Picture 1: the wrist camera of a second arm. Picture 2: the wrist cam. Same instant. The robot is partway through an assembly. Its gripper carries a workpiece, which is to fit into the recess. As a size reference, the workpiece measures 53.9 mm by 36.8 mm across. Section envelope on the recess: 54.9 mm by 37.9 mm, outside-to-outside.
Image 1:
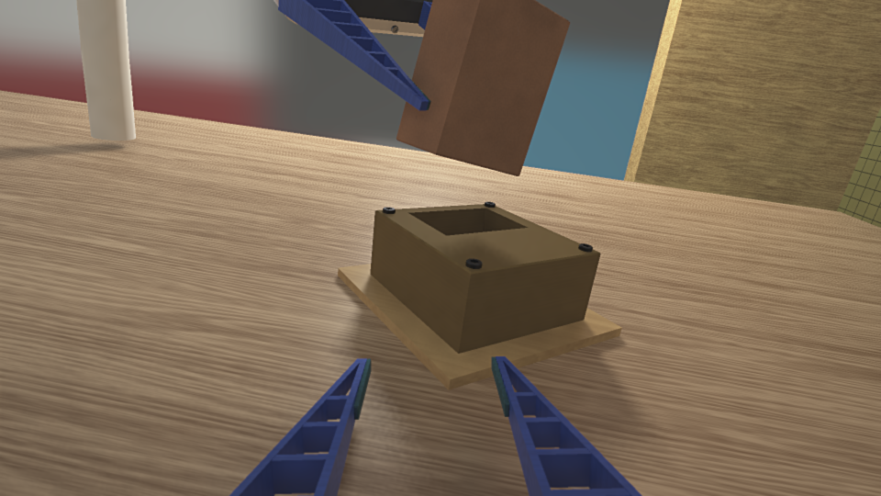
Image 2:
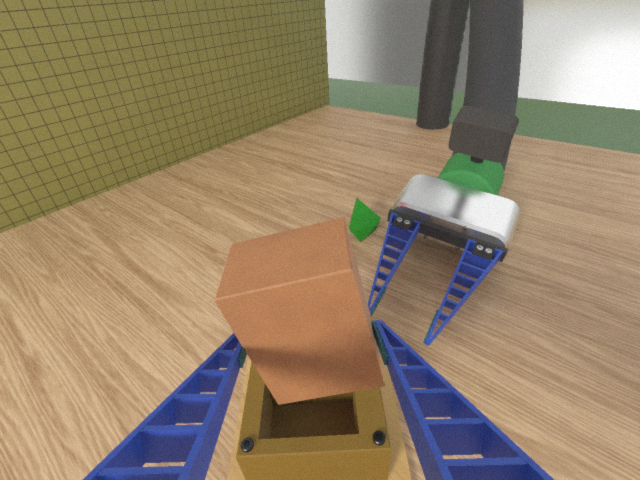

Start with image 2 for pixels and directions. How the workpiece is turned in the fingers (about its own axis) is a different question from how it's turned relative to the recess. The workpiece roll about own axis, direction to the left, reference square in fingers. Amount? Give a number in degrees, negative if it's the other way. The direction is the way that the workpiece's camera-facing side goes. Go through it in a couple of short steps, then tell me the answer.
Across its bottom, its midline runs from [282, 372] to [377, 355]
Square in the fingers, that would run from [282, 372] to [377, 355]
So it's rolled about 0°
Final answer: 0
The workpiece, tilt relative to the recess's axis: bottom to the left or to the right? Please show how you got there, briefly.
Bottom at [329, 364]
50 mm back along its center line: [302, 299]
If it were straight, that would be at [324, 296]
The difference has a component of 21.8 px to the left
At about 2.21 px/mm, that's 21.8 / 2.21 = 9.9 mm
Its rear end leans asin(9.9 / 50) = 11° that way, so its bottom points to the right
Final answer: Right
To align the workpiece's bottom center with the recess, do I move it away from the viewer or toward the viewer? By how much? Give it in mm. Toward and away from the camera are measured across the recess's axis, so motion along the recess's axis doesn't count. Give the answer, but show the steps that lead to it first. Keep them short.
Image 2: bottom at [329, 364], recess at [308, 403]
Image 1: bottom at [458, 158], recess at [468, 220]
Let g be the gap along the axis, d the offset away from image 2's camera, and s the offset to the right in image 2
s ≈ 13.8 mm
In image 2 it looks 16.9 mm out along the axis: 0.51 g + 0.86 d - 0.05 s = 16.9
In image 1 it looks 30.0 mm out along the axis: 0.96 g - 0.2 d - 0.19 s = 30.0
Solving: g = 34.0 mm, d = 0.3 mm
Final answer: Toward, 0.3 mm
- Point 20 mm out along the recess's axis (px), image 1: [473, 184]
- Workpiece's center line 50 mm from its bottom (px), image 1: [488, 57]
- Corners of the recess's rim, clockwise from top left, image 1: [407, 212], [485, 207], [528, 227], [446, 235]
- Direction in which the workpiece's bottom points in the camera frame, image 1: [-0.28, 0.93, 0.23]
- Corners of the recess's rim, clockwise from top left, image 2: [265, 377], [352, 372], [359, 434], [258, 439]
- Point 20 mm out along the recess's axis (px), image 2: [305, 383]
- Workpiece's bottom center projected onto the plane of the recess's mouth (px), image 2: [331, 399]
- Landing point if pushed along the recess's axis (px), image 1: [449, 222]
